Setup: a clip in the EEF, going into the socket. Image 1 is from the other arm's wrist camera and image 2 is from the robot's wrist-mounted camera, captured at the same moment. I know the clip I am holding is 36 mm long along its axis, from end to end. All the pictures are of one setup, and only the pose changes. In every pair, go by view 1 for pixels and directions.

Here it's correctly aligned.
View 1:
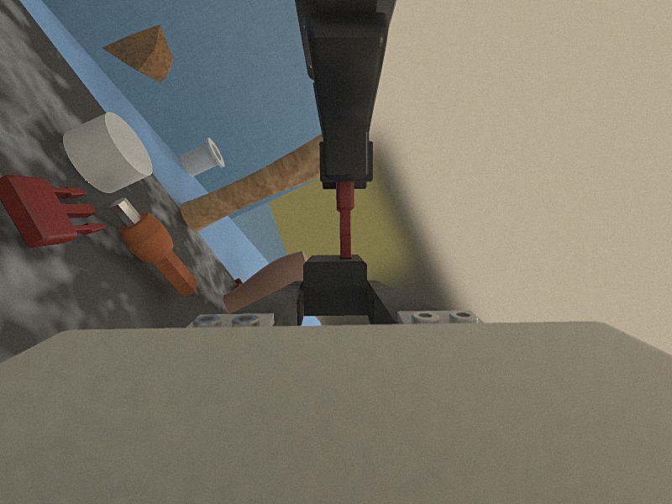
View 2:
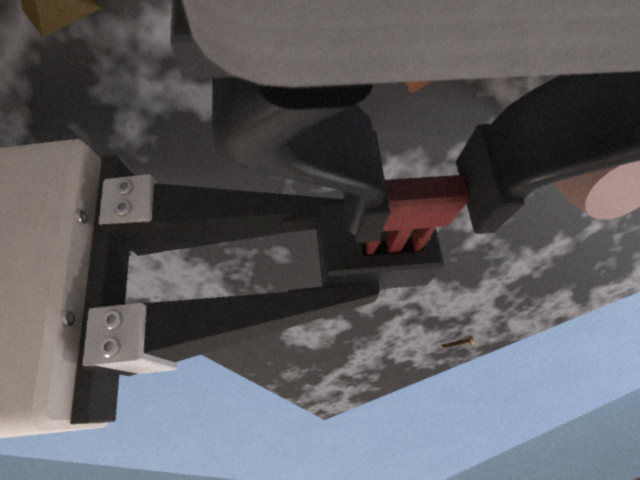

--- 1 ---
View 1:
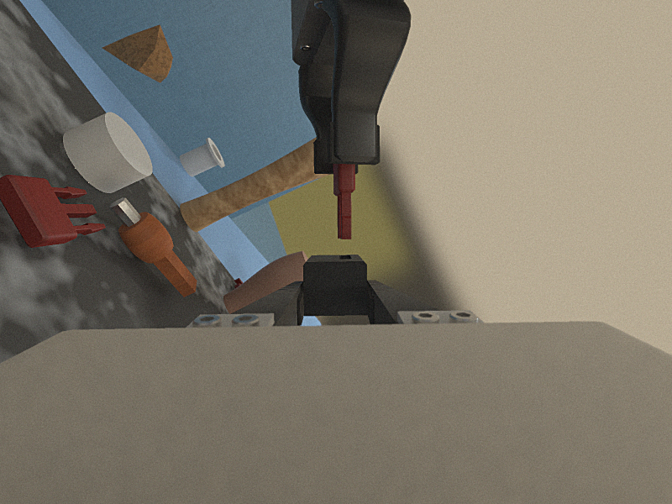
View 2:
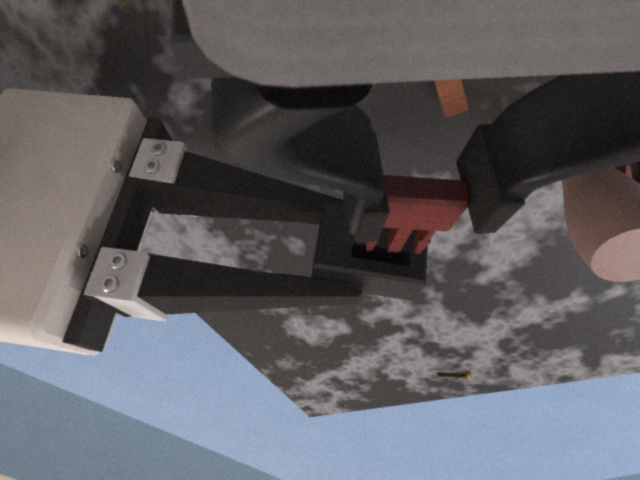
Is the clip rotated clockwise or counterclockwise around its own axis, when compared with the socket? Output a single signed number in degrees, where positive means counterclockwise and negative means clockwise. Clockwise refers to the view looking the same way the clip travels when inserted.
5
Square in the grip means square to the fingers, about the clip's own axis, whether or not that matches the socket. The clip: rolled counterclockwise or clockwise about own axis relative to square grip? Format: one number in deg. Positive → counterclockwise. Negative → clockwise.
-9
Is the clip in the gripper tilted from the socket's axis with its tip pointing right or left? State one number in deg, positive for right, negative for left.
0
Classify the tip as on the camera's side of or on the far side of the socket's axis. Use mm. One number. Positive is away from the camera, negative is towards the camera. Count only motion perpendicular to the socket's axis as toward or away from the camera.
2

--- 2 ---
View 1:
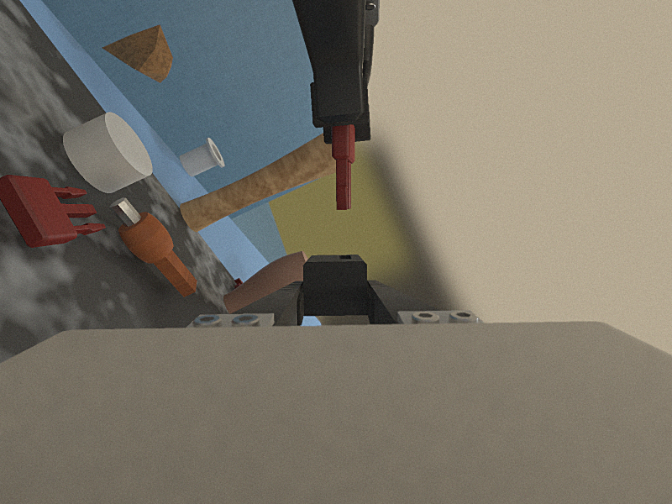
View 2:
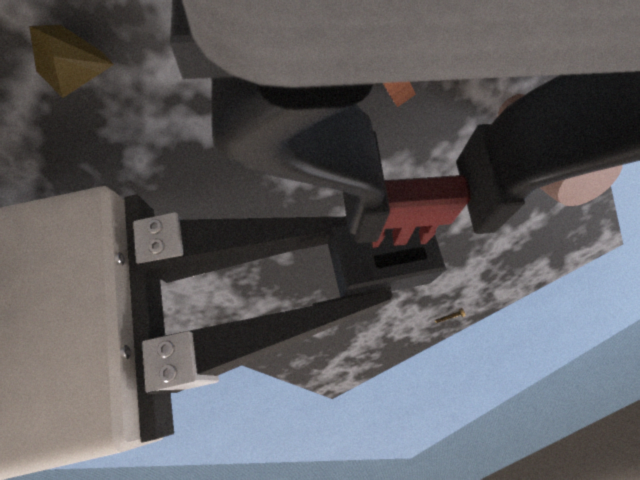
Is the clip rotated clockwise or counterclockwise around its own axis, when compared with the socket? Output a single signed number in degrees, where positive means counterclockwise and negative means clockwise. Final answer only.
-8
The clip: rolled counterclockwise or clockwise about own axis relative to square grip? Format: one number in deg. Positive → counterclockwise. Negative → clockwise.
-2
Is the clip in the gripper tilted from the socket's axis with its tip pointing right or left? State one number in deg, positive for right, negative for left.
-1
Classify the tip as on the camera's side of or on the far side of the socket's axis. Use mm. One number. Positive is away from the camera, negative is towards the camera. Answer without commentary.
-6

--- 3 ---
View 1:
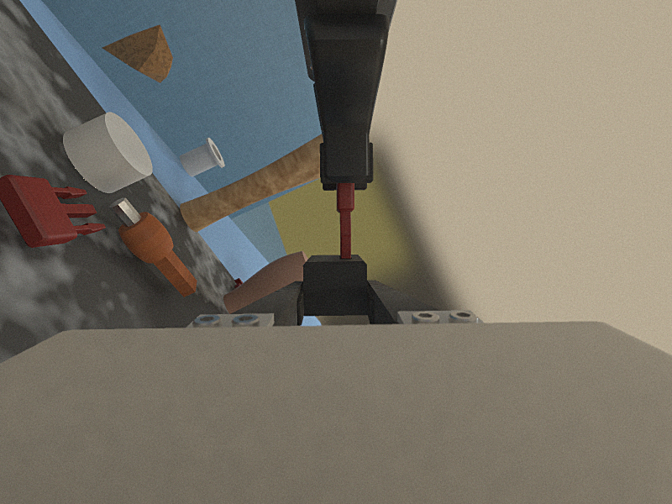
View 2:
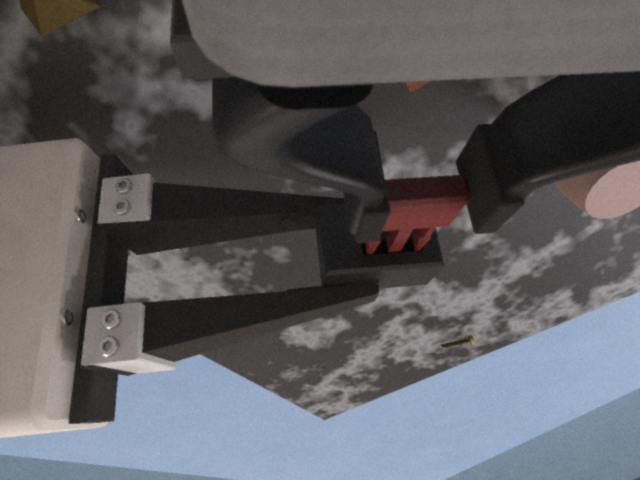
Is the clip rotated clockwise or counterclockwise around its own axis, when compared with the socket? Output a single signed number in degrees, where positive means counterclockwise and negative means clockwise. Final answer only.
0
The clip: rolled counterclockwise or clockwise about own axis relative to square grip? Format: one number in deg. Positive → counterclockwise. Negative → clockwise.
0
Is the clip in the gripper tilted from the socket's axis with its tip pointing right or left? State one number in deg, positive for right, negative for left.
0
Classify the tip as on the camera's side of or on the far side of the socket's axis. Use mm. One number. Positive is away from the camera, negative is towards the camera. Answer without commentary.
0

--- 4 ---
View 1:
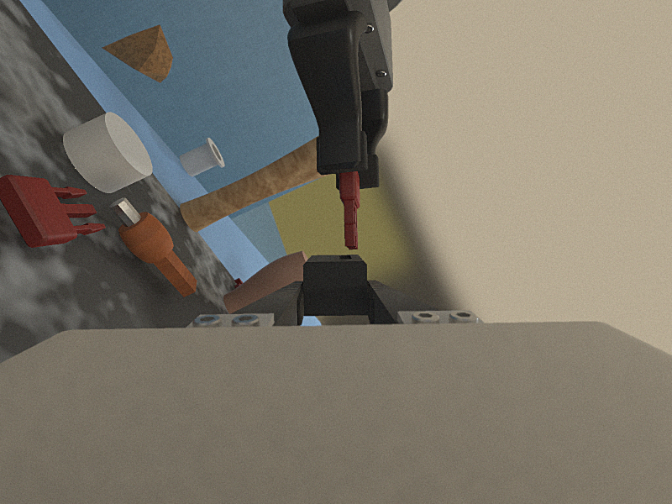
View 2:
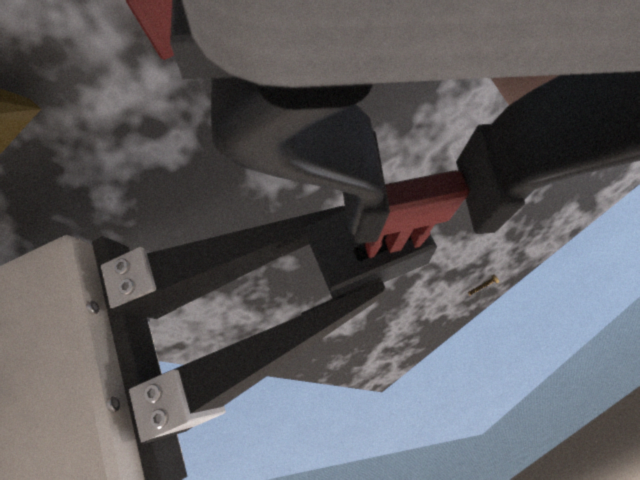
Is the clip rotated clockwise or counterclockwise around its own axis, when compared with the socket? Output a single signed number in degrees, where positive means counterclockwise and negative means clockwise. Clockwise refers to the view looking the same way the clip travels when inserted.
-8
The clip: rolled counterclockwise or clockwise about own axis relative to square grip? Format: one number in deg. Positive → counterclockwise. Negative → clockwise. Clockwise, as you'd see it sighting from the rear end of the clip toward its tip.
8
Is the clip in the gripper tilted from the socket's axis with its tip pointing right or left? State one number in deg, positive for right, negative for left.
1
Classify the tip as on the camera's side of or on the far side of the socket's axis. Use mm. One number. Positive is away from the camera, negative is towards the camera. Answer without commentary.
2
